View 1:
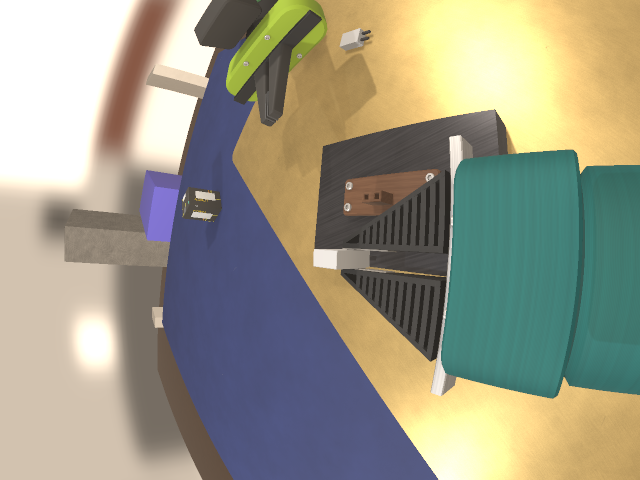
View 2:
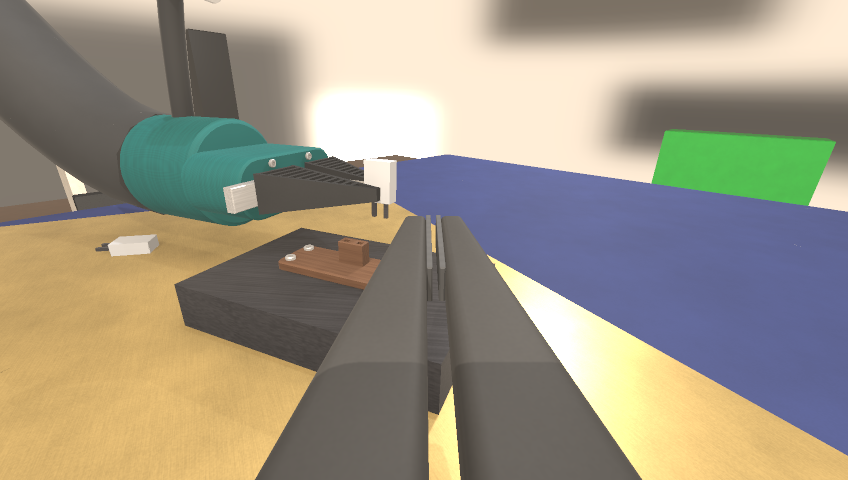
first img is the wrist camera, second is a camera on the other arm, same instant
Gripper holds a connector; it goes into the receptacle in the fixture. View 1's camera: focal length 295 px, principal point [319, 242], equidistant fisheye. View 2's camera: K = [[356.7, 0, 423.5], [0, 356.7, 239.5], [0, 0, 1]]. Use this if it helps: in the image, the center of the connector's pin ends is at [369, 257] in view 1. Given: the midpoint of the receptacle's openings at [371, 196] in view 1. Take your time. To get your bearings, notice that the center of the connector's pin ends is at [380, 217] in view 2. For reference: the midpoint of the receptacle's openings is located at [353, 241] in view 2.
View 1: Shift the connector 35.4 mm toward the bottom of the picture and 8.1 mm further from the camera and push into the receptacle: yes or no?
No. That move goes the wrong way. Swing the connector's tail end 3 degrees toward the top of the picture, pivoting on its tip. Move the connector 35.4 mm toward the top of the picture and 8.1 mm further from the camera. Then slide it straight in.
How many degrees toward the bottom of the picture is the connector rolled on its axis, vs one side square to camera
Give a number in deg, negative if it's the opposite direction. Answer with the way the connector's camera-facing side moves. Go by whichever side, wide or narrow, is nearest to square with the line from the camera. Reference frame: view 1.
+5
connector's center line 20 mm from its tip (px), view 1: [345, 258]
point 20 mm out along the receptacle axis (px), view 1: [348, 189]
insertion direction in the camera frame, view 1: [0.75, 0.07, 0.66]
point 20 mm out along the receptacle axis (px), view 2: [351, 204]
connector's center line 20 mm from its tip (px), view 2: [380, 184]
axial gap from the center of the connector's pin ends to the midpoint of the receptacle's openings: 2.3 mm
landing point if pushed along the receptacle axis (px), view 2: [380, 220]
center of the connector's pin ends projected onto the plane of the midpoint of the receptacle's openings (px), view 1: [371, 257]
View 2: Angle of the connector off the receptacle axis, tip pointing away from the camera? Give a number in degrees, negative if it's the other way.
-2
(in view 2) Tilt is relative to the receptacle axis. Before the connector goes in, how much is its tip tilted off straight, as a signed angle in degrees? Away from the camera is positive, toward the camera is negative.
-2°
